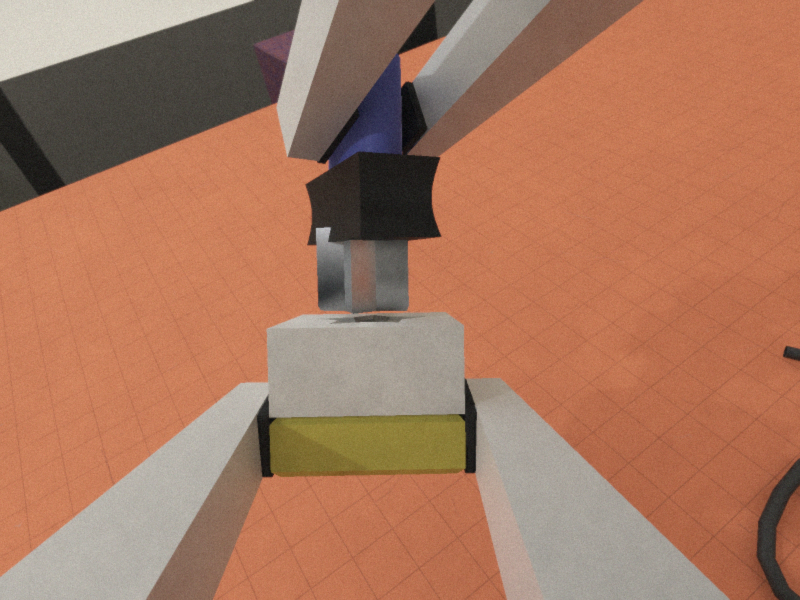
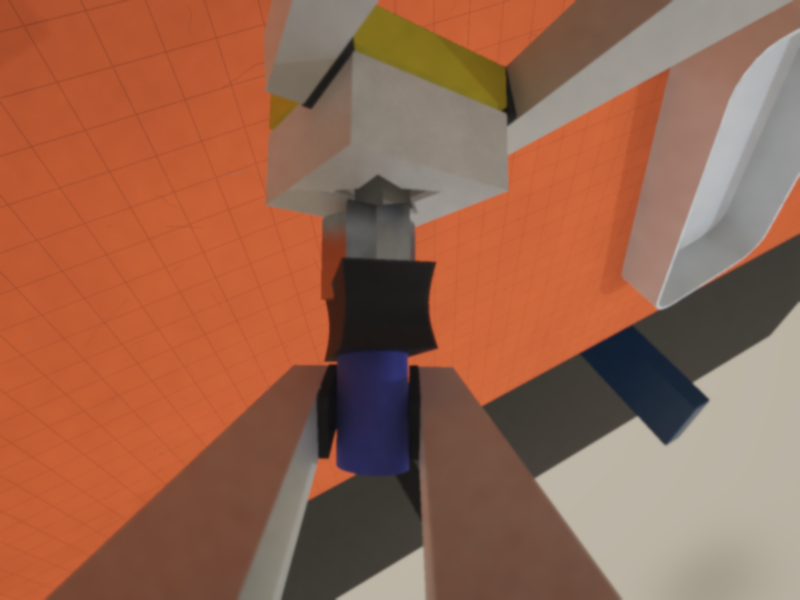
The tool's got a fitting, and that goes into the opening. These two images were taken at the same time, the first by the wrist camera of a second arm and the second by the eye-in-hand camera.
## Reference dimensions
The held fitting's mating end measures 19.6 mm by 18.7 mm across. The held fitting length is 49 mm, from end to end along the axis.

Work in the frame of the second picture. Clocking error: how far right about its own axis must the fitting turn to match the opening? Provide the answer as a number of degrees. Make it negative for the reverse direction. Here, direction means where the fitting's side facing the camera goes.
23

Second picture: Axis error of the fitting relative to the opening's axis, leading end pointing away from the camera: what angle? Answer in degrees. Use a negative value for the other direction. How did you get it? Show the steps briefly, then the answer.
If it were straight, the fitting would be seen about 72° from end-on
It's seen about 71° from end-on
Its tail end leans 72 - 71 = 1° closer to the camera, so its leading end points farther from the camera
Final answer: 1

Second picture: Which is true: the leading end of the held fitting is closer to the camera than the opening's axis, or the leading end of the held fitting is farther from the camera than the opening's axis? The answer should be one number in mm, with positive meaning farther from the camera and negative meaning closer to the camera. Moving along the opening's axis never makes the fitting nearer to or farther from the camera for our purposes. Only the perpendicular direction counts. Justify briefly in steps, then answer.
The second picture: leading end at (371, 214), opening at (381, 198)
The first picture: leading end at (367, 309), opening at (370, 319)
Let g be the gap along the axis, d the offset away from the second picture's camera, and s the offset to the right in the second picture
s ≈ -1.9 mm
In the second picture it looks 3.2 mm out along the axis: 0.94 g + 0.33 d = 3.2
In the first picture it looks -0.7 mm across the axis (right is positive): -0.49 d - 0.87 s = -0.7
Solving: g = 1.7 mm, d = 4.8 mm
Final answer: 4.8

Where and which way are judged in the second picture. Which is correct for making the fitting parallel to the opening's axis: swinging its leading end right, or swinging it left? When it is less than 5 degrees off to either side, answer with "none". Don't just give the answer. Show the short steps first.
Leading end at (371, 214)
30 mm back along its center line: (371, 362)
If it were straight, that would be at (369, 362)
The difference has a component of 2.2 px right
At about 5.16 px/mm, that's 2.2 / 5.16 = 0.4 mm
Its tail end leans asin(0.4 / 30) = 1° that way, so its leading end points left
Final answer: none
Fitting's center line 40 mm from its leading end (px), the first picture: (362, 118)
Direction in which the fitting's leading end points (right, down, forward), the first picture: [0.02, 1.00, 0.07]
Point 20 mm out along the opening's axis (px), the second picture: (380, 299)
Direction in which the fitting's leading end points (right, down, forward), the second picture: [-0.01, -0.99, 0.17]
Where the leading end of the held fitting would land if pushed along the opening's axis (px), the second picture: (371, 206)
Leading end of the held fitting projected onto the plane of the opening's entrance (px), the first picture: (367, 317)

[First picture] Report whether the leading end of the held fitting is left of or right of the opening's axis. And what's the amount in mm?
Left, 0.7 mm

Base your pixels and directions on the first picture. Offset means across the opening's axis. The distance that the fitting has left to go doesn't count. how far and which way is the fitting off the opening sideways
0.7 mm left
